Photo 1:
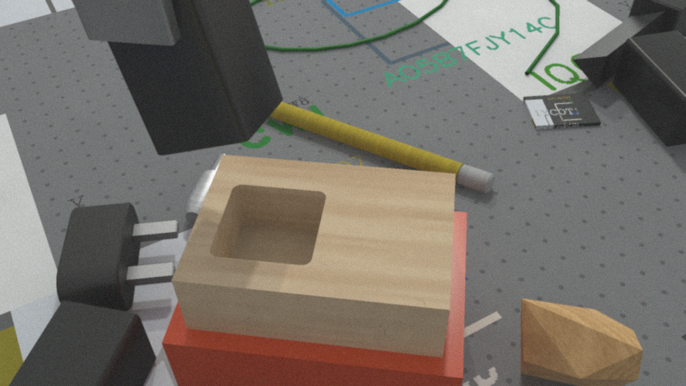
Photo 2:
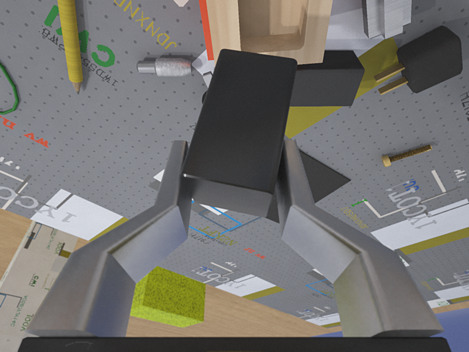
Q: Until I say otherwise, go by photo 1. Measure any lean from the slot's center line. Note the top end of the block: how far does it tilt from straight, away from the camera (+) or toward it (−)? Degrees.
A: 20°
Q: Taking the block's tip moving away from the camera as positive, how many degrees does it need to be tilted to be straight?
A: 20°
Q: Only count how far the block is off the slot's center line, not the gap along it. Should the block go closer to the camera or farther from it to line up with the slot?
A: Closer
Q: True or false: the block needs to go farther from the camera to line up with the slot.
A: False
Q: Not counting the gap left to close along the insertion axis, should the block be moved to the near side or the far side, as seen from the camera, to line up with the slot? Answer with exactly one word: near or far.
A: near
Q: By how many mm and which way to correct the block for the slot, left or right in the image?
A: 8.7 mm right
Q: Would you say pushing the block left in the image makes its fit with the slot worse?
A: Yes
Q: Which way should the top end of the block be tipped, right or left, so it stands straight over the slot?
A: It should be tipped right.
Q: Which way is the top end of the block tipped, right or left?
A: It's tipped left.
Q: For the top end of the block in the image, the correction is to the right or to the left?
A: right
